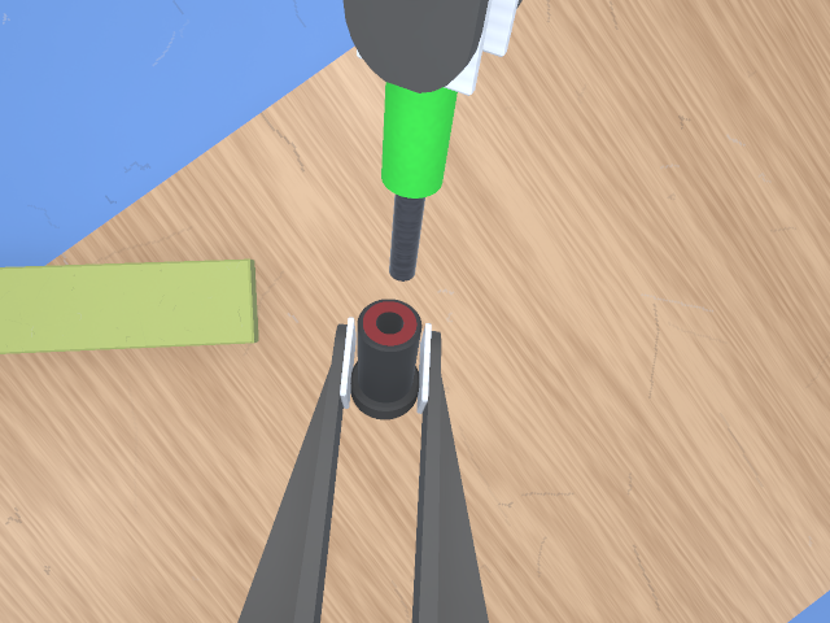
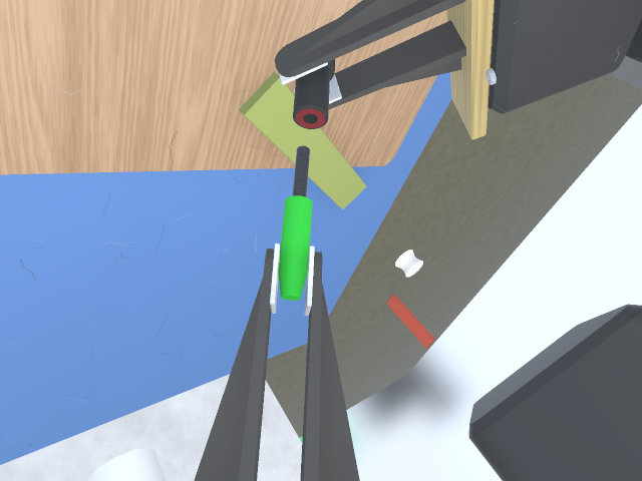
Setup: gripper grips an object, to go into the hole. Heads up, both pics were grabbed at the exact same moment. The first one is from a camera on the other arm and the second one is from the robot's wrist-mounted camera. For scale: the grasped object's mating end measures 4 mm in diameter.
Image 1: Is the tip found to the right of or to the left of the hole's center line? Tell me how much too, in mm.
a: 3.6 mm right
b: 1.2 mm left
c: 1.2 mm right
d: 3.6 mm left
c

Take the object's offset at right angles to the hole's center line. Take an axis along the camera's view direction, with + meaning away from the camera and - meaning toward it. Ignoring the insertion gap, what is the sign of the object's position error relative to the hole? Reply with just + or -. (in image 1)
+

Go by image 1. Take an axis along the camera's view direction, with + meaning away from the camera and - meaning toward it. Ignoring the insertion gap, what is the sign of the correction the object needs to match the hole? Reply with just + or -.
-

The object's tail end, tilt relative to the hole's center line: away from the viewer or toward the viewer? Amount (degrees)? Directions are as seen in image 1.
away, 1°
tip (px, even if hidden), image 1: (401, 274)
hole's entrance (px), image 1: (389, 323)
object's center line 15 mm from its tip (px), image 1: (410, 196)
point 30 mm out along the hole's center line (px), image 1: (400, 181)
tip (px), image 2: (303, 148)
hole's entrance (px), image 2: (310, 118)
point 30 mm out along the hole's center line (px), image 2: (305, 205)
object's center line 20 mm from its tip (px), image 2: (298, 208)
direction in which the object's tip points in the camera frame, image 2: [0.06, -0.93, 0.37]
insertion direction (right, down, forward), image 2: [0.04, -0.93, 0.37]
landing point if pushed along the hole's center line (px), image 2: (305, 116)
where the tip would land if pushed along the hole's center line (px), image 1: (397, 318)

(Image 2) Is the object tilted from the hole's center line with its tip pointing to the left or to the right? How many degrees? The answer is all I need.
right, 1°
